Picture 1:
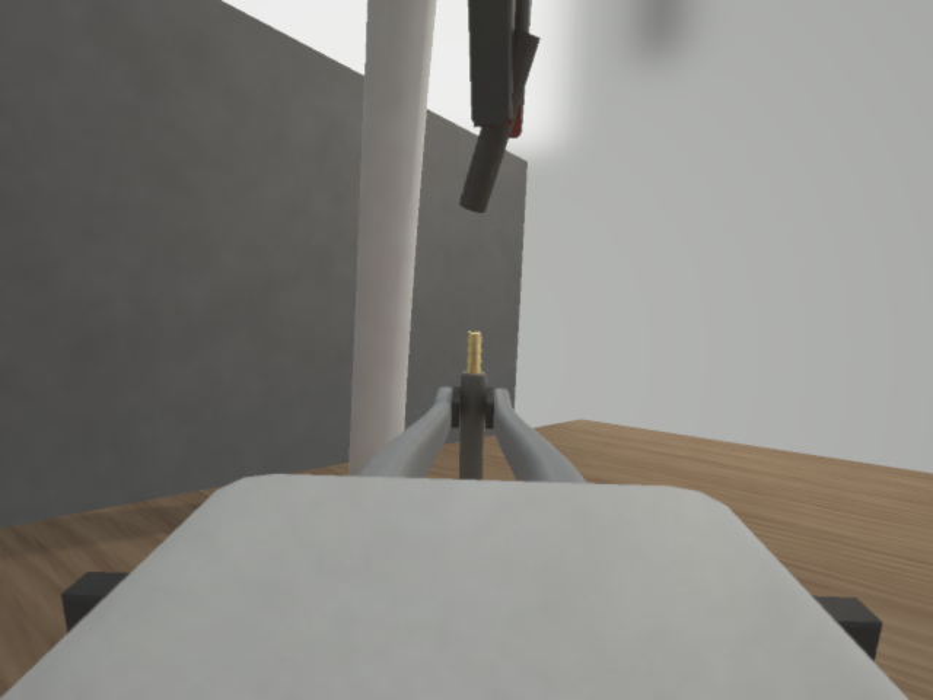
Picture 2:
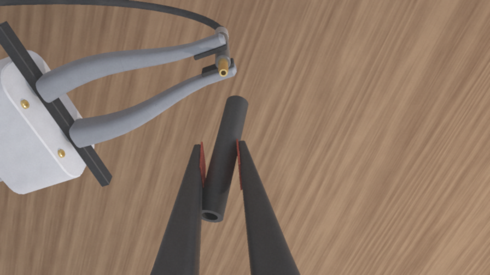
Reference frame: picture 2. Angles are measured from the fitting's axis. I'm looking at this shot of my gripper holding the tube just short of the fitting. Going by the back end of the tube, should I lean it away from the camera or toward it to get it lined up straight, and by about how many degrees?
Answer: Toward the camera, 22°
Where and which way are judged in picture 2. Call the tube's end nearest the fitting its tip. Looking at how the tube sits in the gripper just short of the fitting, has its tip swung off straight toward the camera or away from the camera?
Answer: Its tip has swung 22° toward the camera.
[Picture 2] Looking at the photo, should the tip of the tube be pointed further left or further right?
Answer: It should be pointed further left.
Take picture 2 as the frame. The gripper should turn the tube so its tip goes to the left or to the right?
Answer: So the tip goes to the left.
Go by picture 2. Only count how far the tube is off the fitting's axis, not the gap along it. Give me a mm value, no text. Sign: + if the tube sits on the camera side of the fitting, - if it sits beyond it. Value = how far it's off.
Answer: 3.4
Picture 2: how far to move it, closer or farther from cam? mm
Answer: farther, 3.4 mm
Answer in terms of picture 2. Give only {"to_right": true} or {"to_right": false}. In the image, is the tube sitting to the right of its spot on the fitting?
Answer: {"to_right": true}
